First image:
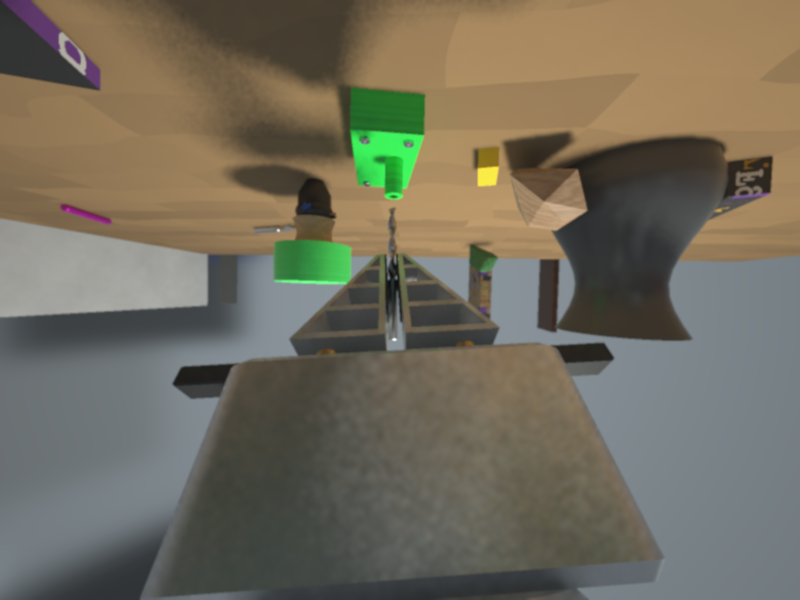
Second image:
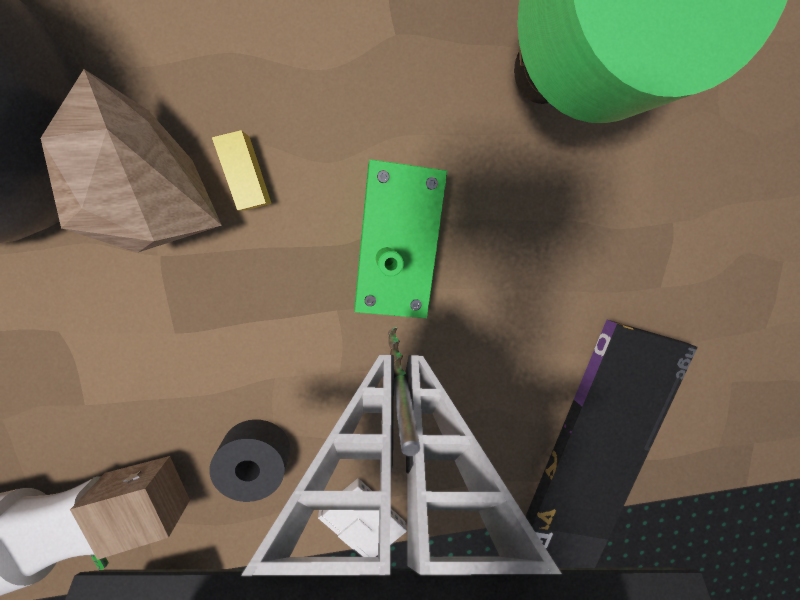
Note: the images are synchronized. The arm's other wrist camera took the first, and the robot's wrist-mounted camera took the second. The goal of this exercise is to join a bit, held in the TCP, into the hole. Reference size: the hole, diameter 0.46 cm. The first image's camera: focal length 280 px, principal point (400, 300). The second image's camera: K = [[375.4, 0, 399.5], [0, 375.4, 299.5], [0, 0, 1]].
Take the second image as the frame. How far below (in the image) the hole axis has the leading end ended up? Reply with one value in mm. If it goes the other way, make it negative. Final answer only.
+20

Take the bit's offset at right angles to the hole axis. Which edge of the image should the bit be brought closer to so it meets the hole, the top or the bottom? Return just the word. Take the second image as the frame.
top

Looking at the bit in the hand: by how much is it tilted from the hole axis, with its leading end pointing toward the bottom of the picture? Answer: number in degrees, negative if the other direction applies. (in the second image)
-8

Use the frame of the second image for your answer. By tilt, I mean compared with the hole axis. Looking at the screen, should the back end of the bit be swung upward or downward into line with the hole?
upward

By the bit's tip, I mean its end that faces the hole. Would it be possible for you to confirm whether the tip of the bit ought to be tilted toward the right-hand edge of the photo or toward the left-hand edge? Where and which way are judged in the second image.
It ought to be tilted toward the left-hand edge.
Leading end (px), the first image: (392, 208)
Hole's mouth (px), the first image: (393, 196)
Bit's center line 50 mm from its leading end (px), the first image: (392, 332)
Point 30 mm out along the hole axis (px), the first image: (391, 259)
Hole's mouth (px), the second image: (391, 264)
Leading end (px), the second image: (392, 330)
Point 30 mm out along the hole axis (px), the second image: (402, 278)
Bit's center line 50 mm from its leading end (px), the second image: (409, 439)
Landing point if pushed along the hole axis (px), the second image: (389, 320)
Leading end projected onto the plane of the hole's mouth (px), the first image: (393, 179)

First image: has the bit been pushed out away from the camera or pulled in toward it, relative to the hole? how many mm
pulled in toward the camera, 20 mm
